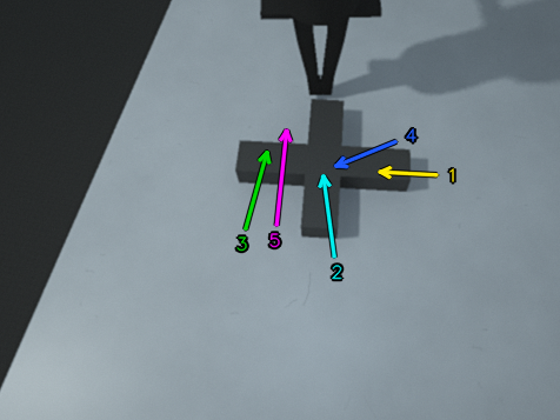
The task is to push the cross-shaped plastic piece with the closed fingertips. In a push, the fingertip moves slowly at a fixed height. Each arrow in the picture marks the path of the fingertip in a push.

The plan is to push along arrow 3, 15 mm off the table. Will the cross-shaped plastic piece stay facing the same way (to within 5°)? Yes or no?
No

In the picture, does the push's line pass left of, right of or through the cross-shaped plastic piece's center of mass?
Left of it

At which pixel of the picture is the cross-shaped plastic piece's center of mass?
(323, 166)

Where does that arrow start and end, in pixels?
From (245, 228) to (267, 152)
